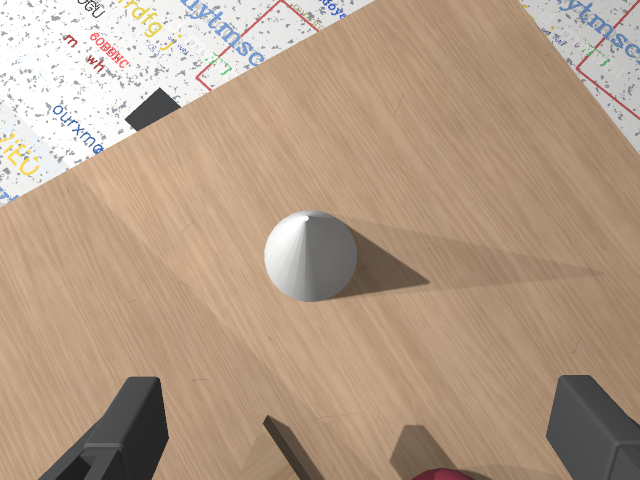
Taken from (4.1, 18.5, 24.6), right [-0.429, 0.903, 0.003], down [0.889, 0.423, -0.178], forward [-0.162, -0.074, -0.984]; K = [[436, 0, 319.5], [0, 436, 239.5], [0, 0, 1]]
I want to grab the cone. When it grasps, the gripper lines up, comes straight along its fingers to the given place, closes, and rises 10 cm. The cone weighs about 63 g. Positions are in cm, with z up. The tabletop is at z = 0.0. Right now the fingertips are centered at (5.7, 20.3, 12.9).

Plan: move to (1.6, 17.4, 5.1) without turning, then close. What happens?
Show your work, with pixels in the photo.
Open fingertips: (212, 257) and (429, 256)
Their height above the table: 5.1 cm
Way in: clear.
The fingers overlap it by 1.4 cm from their tips.
Width at the pads: 2.1 cm
Once gripped, the pads press on it about 20° from head-on.
Weight: about 63 g
Center of mass: (309, 248)
The pads can hold that.
Answer: It's held firmly, and lifts cleanly.

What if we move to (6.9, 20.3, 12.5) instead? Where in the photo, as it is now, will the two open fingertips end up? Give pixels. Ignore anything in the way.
(148, 450) and (526, 448)

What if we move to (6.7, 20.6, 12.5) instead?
(159, 448) and (537, 446)
